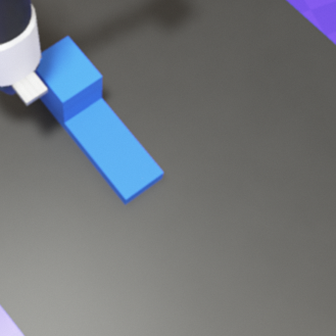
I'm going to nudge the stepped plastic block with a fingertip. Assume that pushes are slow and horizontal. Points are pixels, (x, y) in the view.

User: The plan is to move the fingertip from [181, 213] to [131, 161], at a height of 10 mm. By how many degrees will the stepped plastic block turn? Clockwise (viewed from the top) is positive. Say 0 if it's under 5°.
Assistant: 0
